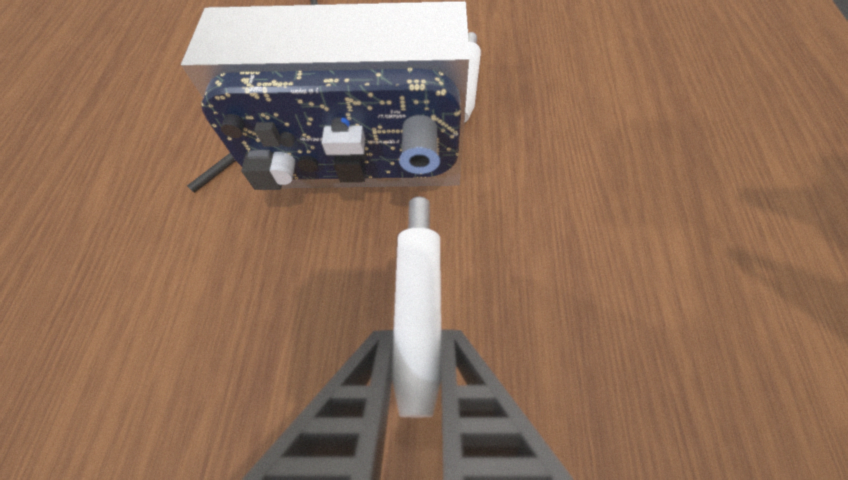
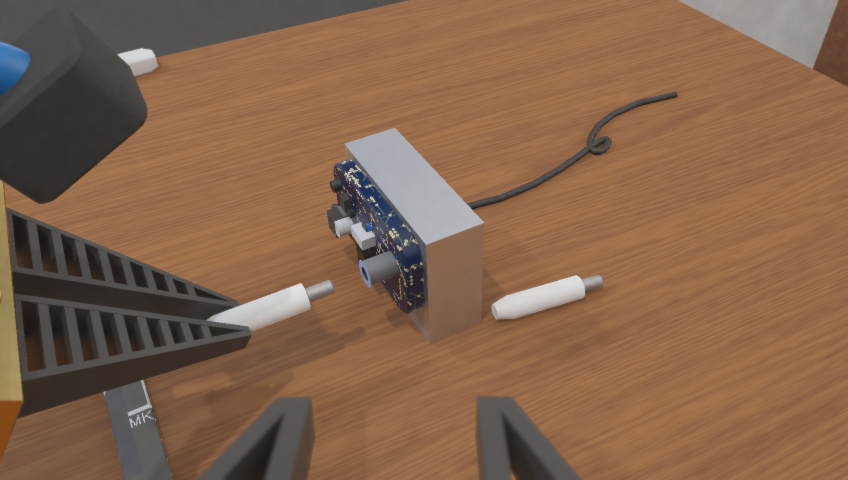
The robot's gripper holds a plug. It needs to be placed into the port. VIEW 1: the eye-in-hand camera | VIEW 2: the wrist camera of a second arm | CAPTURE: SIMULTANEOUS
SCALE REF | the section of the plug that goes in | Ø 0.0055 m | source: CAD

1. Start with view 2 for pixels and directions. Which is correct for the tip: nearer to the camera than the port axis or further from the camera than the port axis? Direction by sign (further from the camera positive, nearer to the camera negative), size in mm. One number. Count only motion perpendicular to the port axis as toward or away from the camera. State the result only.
-0.2
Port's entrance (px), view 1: [419, 161]
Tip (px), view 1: [419, 200]
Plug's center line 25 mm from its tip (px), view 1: [418, 292]
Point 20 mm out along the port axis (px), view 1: [418, 224]
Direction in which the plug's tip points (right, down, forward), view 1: [0.00, -0.89, 0.46]
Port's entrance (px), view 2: [364, 273]
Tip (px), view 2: [333, 285]
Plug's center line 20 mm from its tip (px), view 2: [282, 305]
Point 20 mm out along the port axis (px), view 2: [315, 292]
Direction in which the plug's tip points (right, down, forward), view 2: [0.89, -0.33, 0.32]
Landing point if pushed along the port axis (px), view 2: [365, 273]
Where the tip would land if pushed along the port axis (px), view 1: [419, 160]
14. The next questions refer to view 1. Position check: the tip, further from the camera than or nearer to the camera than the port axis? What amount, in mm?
0.1 mm nearer
